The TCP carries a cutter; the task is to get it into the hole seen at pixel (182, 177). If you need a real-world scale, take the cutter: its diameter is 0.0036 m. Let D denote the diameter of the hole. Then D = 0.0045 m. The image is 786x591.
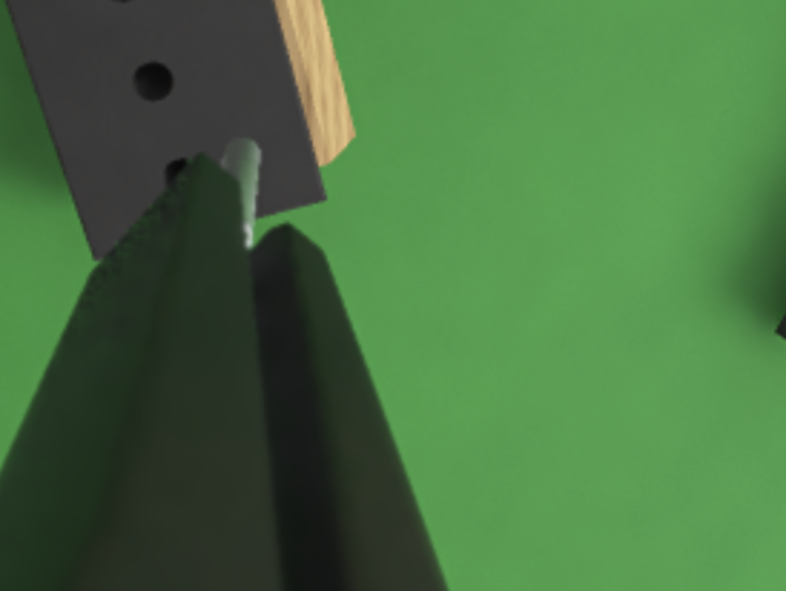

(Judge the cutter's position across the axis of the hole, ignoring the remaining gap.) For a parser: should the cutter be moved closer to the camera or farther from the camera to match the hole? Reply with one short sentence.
It should be moved farther from the camera.

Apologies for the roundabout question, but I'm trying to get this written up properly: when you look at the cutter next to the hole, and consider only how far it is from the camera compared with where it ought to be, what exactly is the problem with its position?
It's too close to the camera

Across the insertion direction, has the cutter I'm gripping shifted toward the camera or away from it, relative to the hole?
It has shifted toward the camera.

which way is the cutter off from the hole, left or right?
right

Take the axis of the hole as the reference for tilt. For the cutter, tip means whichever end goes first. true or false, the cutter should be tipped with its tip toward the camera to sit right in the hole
true

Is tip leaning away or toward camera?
away

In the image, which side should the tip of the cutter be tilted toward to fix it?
Left

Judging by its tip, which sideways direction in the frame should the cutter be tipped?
Left

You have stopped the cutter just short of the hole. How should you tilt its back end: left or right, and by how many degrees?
Right, 4°
